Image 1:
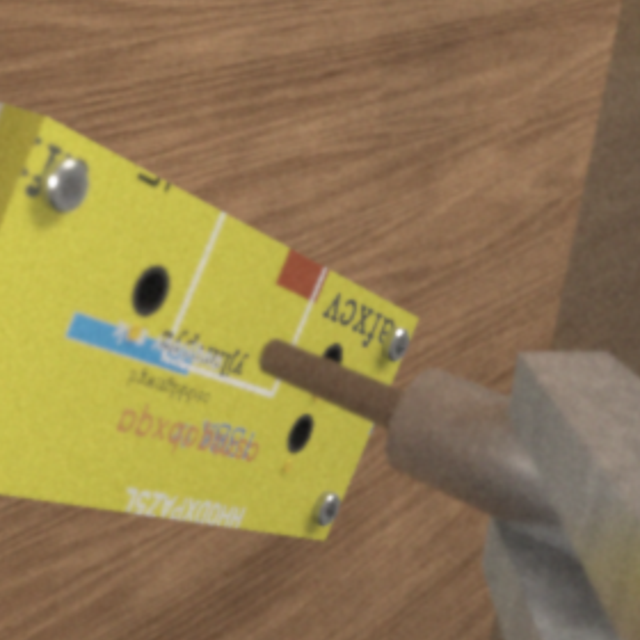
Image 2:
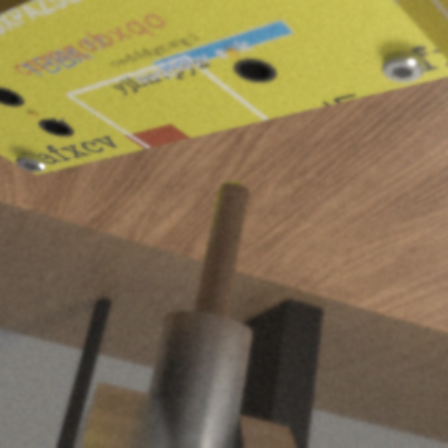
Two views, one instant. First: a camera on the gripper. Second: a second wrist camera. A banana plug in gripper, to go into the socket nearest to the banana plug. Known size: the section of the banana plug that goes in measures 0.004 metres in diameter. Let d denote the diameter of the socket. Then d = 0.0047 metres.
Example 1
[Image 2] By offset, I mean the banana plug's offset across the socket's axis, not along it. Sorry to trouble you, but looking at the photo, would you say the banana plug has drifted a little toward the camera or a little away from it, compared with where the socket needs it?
toward
